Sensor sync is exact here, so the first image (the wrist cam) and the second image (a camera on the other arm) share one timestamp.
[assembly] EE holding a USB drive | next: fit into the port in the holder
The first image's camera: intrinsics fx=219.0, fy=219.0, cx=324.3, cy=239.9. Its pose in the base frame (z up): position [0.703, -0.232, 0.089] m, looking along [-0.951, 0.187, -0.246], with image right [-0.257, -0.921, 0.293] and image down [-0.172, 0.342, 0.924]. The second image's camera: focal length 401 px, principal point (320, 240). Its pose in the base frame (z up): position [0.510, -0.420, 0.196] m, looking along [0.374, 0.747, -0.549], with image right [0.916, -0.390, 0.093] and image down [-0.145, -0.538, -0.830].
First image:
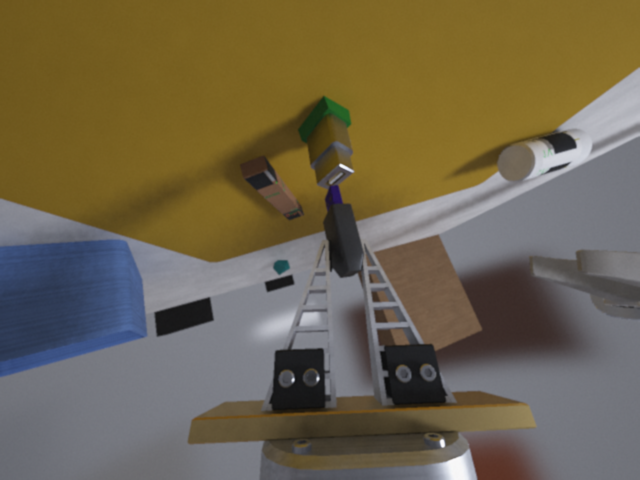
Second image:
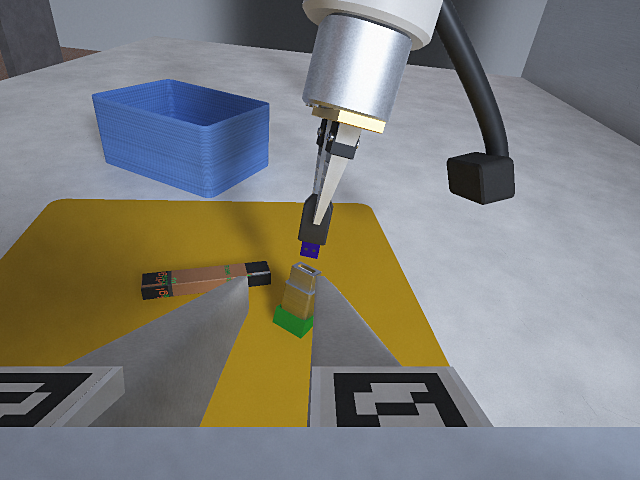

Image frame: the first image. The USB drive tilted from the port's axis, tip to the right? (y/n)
No

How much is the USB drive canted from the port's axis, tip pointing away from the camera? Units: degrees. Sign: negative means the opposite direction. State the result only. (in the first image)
-2

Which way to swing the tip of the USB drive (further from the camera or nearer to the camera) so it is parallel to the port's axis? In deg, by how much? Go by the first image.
2° further

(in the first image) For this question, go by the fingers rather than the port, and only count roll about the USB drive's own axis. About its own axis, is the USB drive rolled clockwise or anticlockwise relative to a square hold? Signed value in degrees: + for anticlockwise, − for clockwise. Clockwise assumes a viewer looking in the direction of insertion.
-13

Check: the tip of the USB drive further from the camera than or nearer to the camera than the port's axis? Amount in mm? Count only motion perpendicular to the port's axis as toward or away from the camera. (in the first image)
0.7 mm nearer

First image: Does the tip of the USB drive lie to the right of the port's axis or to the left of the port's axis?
Left

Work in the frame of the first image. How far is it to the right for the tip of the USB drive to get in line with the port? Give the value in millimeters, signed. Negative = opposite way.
3.2

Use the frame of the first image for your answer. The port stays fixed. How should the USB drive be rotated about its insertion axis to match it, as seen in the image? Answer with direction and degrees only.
clockwise 27 degrees
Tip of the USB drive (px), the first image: (331, 192)
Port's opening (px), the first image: (335, 179)
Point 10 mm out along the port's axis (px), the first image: (338, 195)
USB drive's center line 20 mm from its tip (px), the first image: (339, 227)
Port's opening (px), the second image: (306, 268)
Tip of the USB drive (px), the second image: (308, 255)
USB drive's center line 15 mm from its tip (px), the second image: (312, 235)
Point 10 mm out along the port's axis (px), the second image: (309, 255)
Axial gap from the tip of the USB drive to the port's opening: 7.9 mm
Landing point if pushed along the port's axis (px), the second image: (306, 266)
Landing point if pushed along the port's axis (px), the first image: (328, 179)
